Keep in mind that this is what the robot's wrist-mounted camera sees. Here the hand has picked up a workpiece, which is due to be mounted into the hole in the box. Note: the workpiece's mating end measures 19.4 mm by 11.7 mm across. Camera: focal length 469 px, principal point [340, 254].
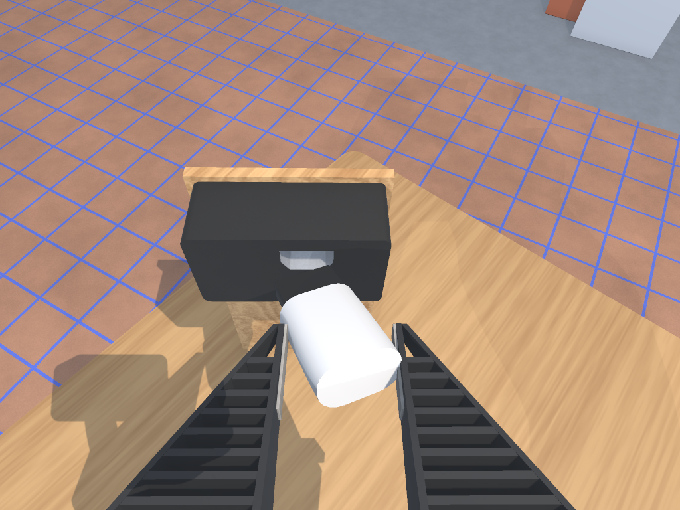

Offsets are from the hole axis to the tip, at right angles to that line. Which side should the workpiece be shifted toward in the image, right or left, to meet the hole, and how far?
Right, 0.8 mm

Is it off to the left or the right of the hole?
left

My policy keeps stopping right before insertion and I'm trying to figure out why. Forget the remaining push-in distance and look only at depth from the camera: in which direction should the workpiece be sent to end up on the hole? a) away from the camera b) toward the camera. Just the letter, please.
a

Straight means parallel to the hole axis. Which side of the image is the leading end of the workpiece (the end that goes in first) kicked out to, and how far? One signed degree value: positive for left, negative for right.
19.8°

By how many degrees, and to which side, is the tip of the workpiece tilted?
19.8° to the left

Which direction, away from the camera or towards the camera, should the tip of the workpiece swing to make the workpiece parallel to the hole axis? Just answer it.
towards

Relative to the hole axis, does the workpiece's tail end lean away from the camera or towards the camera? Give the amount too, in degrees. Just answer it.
towards, 26.2 degrees
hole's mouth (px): [307, 260]
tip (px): [303, 286]
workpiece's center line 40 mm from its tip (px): [351, 363]
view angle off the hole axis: 55.6 degrees
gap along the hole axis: 16.4 mm
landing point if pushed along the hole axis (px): [305, 247]
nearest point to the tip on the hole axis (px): [305, 298]
